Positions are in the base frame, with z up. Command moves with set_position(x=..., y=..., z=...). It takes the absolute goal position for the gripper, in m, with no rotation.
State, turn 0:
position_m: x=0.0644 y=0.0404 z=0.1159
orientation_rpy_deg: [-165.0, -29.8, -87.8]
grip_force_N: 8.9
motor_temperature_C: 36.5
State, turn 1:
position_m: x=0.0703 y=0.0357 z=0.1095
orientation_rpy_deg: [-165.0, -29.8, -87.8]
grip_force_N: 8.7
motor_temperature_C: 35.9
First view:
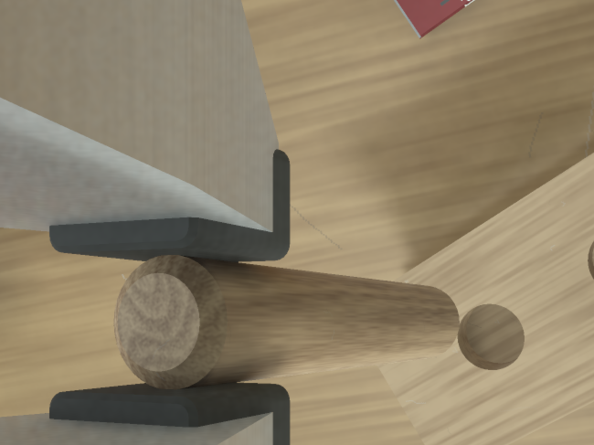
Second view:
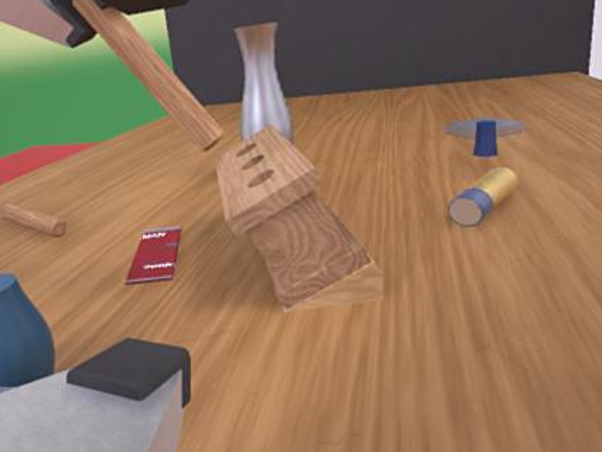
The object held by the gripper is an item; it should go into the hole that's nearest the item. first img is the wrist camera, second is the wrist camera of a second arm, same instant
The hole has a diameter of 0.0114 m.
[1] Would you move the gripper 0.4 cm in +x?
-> set_position(x=0.0743, y=0.0357, z=0.1095)
